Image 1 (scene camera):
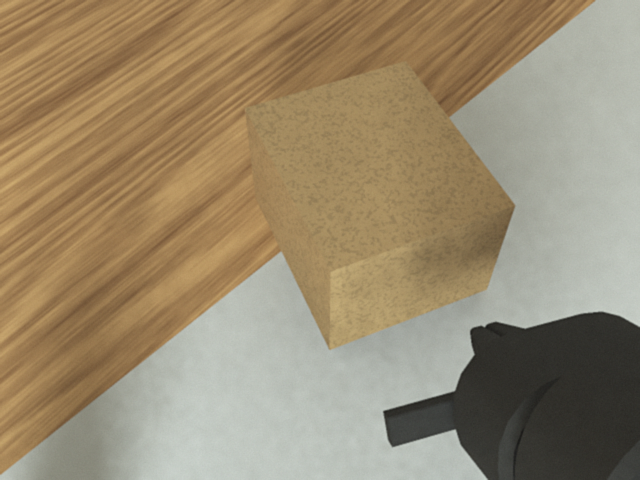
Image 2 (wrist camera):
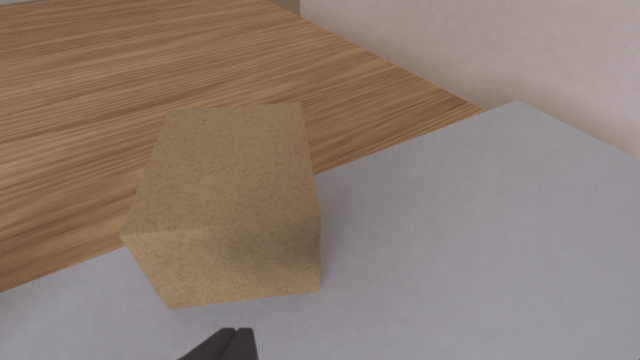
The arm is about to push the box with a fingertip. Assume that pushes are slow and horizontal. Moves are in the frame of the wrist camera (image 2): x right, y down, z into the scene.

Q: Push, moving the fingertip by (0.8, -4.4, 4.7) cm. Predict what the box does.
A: It slides, and turns counterclockwise by about 10° (seen from above).
